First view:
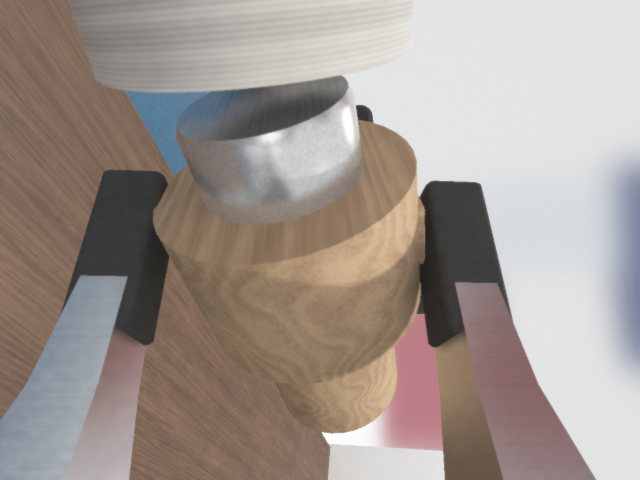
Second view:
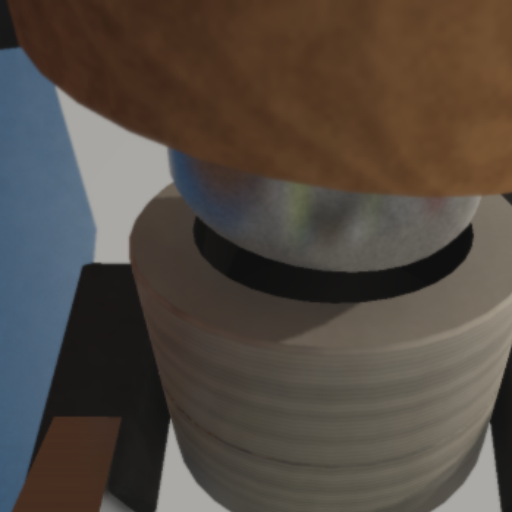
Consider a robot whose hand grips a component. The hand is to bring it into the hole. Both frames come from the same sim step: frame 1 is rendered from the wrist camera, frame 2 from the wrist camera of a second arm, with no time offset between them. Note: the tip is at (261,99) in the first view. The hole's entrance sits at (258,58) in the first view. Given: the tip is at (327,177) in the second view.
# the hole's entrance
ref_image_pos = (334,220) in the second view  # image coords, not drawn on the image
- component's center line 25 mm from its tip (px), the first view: (300,238)
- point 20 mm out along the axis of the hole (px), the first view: (279,202)
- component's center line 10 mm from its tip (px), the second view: (342,53)
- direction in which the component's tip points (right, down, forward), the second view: [-0.15, 0.66, 0.74]
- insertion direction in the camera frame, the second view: [-0.03, 0.75, 0.66]
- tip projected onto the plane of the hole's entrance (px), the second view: (326,235)
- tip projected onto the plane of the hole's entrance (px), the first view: (255,56)

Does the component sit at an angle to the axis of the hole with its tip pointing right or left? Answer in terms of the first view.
left

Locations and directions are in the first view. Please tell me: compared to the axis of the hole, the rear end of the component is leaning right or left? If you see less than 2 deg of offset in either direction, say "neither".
right

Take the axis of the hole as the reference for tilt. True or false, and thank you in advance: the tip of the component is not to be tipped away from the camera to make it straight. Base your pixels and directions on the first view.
False

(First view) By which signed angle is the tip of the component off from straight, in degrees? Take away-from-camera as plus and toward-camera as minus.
-6°

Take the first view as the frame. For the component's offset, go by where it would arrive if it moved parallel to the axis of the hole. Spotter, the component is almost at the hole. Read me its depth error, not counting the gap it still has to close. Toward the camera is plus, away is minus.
-3 mm

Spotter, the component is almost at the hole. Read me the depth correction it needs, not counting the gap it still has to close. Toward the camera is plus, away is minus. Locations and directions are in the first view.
+3 mm

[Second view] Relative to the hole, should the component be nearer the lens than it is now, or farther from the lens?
Farther
